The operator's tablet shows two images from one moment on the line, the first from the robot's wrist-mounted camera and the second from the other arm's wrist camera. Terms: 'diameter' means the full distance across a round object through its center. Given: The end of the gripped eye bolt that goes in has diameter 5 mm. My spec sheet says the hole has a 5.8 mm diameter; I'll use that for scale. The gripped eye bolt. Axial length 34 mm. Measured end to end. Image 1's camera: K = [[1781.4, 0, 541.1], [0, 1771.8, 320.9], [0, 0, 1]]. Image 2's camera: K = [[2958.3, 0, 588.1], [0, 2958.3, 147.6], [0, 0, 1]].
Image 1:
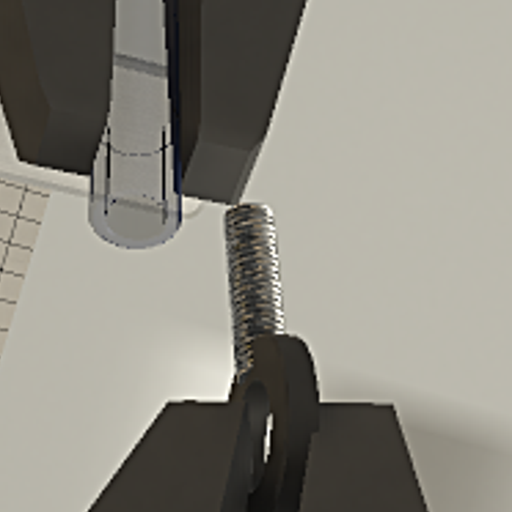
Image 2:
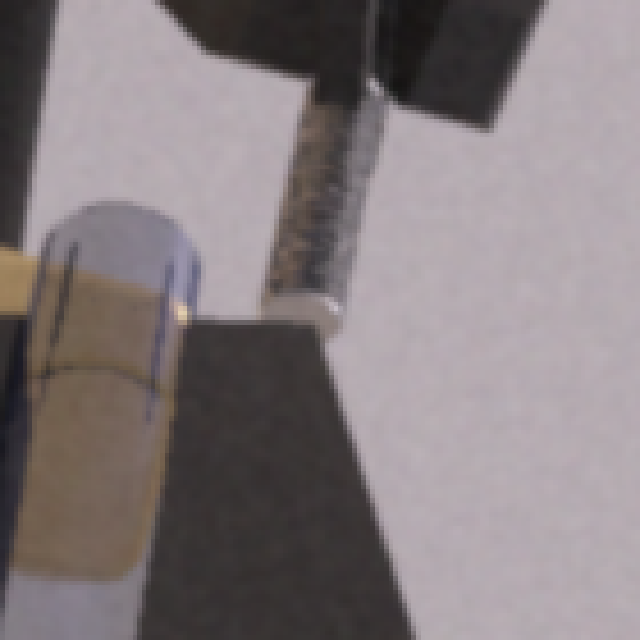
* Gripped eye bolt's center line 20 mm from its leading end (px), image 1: (264, 393)
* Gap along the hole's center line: 2 mm
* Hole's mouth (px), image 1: (135, 219)
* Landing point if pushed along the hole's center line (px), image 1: (247, 202)
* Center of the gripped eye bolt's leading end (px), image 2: (299, 320)
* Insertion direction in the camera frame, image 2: [0.02, 0.56, -0.83]

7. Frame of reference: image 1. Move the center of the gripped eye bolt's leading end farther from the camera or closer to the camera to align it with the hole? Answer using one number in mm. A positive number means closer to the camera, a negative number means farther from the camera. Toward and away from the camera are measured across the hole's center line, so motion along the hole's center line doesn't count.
-2

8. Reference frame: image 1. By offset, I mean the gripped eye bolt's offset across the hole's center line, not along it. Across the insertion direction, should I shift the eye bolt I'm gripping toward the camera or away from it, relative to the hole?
I should shift it away from the camera.

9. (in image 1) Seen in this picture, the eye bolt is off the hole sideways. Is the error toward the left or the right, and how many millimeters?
Toward the right, 11 mm

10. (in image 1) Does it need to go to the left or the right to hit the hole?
left
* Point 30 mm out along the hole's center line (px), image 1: (134, 453)
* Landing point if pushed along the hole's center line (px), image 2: (297, 340)

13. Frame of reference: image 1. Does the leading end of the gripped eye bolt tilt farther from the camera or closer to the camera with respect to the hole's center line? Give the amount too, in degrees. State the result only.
12.8° closer

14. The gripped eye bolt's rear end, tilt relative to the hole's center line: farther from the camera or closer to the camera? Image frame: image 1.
Farther
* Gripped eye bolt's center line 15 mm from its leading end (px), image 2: (337, 135)
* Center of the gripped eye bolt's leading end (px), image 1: (248, 215)
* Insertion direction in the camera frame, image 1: [-0.15, -0.72, 0.68]

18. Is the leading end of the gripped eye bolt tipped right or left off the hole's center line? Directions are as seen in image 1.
Left

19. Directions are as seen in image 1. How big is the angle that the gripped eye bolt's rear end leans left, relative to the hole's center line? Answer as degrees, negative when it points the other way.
-2.0
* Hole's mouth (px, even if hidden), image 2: (120, 264)
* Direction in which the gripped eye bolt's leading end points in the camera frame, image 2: [-0.08, 0.71, -0.70]
